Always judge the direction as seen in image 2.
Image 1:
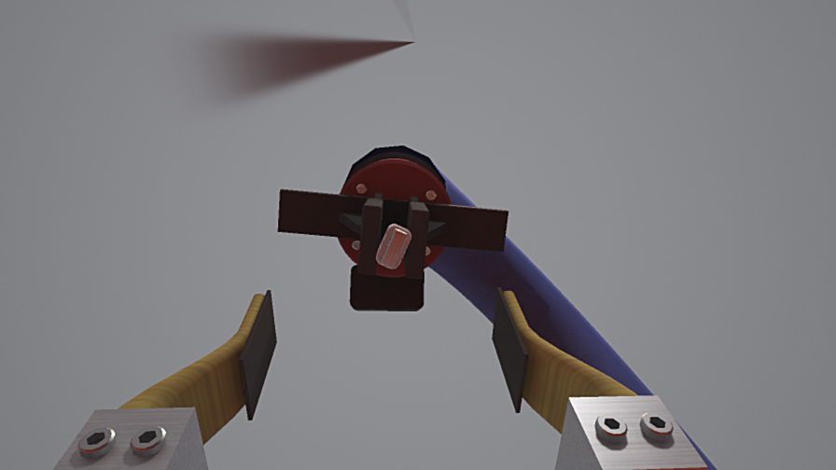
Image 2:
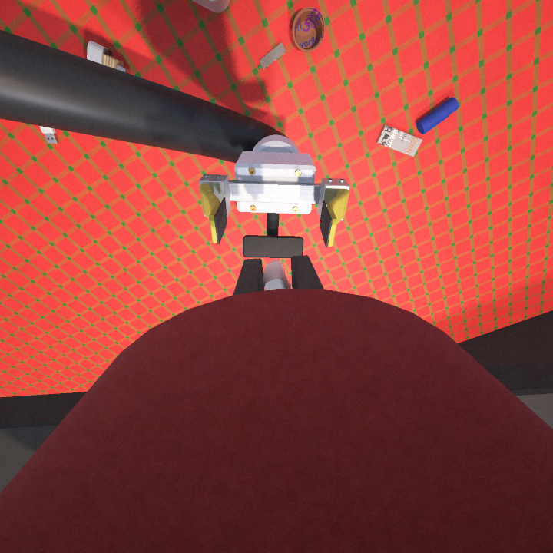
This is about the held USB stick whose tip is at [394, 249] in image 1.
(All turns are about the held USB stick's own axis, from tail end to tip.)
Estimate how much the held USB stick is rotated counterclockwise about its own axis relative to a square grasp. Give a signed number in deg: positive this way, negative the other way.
19
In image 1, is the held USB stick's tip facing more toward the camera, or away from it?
toward
